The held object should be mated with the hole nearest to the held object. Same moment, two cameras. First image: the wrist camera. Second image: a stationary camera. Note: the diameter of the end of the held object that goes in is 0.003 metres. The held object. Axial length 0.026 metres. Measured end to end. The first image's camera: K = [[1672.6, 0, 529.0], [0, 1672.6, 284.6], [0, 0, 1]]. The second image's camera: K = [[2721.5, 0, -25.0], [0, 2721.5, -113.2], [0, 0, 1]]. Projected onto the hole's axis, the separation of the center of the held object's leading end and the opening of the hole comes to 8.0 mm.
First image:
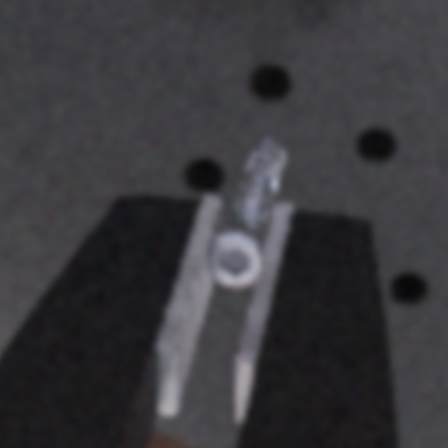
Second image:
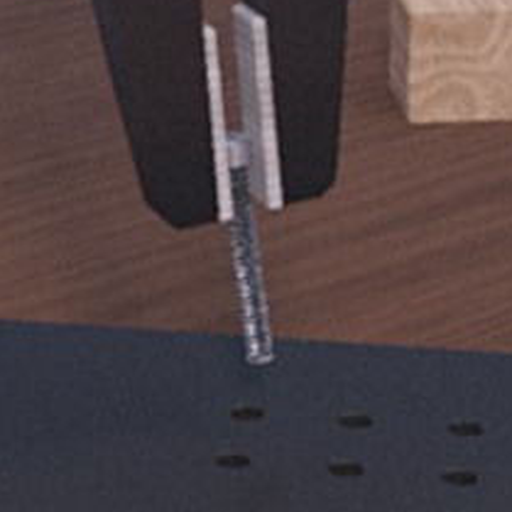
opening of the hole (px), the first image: (270, 83)
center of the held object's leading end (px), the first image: (268, 154)
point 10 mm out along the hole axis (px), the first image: (267, 131)
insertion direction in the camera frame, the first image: [-0.10, -0.54, 0.83]
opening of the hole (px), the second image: (247, 412)
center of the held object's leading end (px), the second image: (260, 359)
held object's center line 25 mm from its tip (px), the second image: (231, 146)
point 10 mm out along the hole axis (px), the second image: (247, 331)
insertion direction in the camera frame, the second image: [0.02, 0.97, 0.24]
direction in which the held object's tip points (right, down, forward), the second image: [0.15, 0.98, 0.12]
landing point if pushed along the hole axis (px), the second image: (260, 424)
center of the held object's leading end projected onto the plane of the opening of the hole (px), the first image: (270, 115)
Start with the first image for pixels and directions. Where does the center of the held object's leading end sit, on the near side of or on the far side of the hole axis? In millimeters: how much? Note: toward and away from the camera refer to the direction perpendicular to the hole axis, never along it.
far side, 4 mm
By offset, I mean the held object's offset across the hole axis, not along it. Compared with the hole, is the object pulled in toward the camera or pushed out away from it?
Pushed out
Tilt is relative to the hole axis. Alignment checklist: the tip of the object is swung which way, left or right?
right
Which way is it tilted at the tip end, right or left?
right
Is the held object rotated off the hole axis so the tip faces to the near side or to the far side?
far side
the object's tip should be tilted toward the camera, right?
yes
